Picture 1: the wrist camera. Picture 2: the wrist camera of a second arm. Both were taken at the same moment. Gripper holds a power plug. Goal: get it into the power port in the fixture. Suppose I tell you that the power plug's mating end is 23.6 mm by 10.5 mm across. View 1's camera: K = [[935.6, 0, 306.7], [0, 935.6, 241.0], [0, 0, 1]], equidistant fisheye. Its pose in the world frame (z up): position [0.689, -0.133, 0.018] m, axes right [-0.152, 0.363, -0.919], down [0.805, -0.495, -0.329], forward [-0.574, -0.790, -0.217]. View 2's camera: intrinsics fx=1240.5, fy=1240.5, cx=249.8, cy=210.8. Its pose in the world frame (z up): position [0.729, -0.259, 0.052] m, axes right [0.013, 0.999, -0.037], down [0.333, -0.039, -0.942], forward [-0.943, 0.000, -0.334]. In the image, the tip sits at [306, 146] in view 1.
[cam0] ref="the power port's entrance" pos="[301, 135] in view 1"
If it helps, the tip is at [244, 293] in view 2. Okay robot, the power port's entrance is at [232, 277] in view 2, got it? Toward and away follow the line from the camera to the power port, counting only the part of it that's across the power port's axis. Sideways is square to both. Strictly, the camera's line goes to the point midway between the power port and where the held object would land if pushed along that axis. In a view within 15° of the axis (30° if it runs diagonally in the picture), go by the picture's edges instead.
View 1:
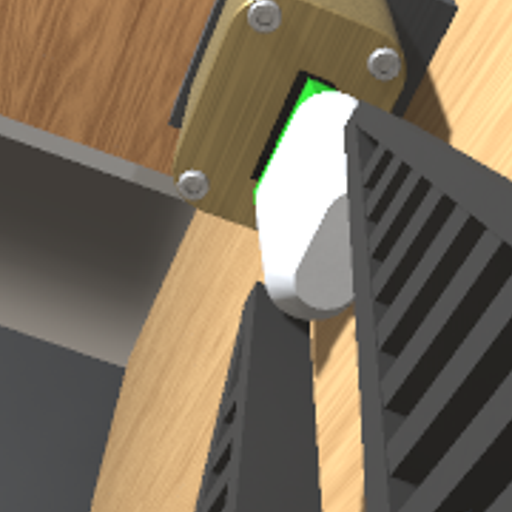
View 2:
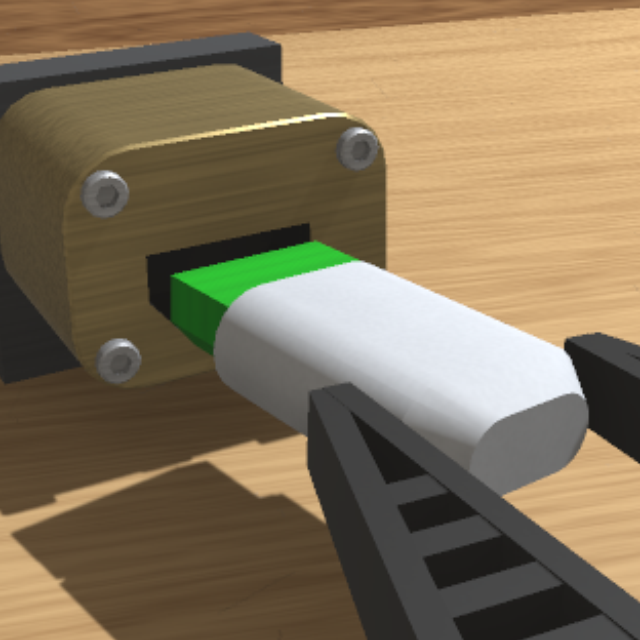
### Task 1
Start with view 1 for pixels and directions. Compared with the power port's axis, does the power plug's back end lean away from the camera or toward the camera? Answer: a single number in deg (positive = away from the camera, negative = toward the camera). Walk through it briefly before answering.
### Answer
If it were straight, the power plug would be seen about 26° from end-on
It's seen about 17° from end-on
Its back end leans 26 - 17 = 9° toward the camera, so its tip points away from the camera
Answer: -9
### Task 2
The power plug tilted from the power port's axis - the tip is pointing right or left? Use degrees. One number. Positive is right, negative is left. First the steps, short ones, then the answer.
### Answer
Tip at [306, 146]
50 mm back along its center line: [342, 250]
If it were straight, that would be at [311, 304]
The difference has a component of 31.5 px right
At about 7.35 px/mm, that's 31.5 / 7.35 = 4.3 mm
Its back end leans asin(4.3 / 50) = 5° that way, so its tip points left
Answer: -5
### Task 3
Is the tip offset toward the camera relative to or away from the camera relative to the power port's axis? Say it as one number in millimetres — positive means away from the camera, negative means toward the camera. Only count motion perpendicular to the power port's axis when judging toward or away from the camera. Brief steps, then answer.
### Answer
View 1: tip at [306, 146], power port at [301, 135]
View 2: tip at [244, 293], power port at [232, 277]
Let g be the gap along the axis, d the offset away from view 1's camera, and s the offset to the right in view 1
s ≈ 0.9 mm
In view 1 it looks 2.1 mm out along the axis: 0.42 g + 0.91 d - 0.01 s = 2.1
In view 2 it looks 2.7 mm out along the axis: 0.53 g - 0.29 d + 0.8 s = 2.7
Solving: g = 4.0 mm, d = 0.5 mm
Answer: 0.5
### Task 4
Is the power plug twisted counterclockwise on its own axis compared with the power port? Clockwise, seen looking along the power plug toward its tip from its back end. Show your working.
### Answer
Across its tip, its midline runs from [280, 135] to [331, 158]
Matched to the power port, that would run from [280, 136] to [332, 156]
So it's rolled about 3° clockwise
Answer: No
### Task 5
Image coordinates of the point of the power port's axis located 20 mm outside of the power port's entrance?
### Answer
[302, 185]
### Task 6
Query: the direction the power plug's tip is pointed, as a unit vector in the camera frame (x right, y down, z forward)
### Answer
[-0.10, -0.37, 0.92]
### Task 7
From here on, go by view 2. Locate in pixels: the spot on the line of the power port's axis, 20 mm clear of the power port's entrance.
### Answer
[300, 331]
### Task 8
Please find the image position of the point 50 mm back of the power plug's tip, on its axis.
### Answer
[529, 444]
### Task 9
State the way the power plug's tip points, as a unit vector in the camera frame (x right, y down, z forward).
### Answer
[-0.59, -0.26, 0.77]
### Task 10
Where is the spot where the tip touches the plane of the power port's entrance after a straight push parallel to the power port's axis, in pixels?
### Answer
[232, 283]
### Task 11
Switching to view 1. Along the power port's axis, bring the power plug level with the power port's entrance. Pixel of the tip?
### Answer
[306, 137]
